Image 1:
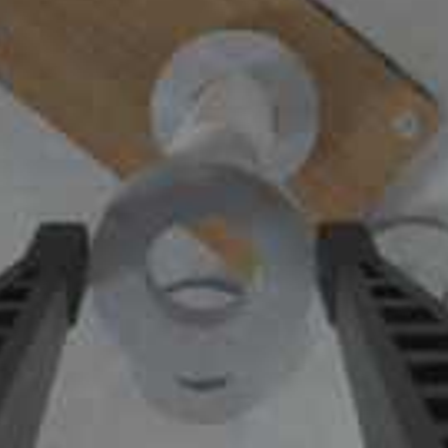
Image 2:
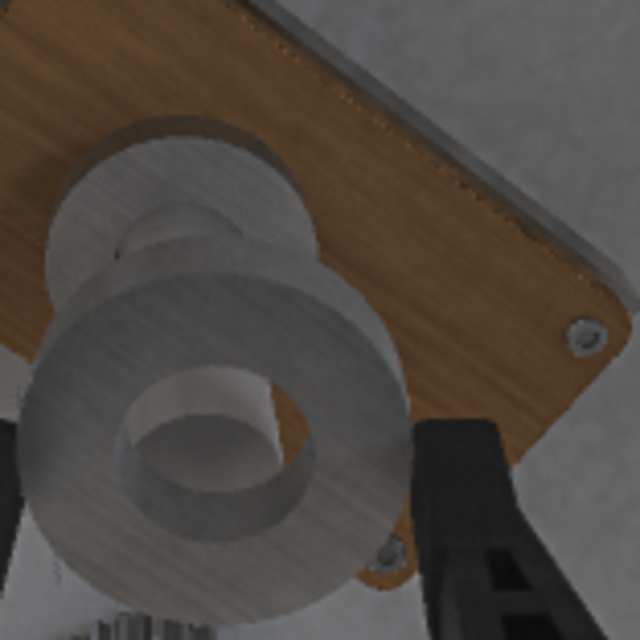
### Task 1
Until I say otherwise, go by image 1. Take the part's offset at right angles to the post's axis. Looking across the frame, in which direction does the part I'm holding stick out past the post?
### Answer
To the left.
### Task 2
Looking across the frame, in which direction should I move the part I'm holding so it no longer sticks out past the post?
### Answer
To the right.
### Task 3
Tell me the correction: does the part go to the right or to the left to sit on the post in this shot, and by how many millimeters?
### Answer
To the right, 1.0 millimeters
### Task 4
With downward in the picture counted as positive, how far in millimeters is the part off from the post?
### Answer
+11.0 mm
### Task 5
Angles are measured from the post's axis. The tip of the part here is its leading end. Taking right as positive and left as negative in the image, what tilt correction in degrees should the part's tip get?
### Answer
4°
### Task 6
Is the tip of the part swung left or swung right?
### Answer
It's swung left.
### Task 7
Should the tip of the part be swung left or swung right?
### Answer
It should be swung right.
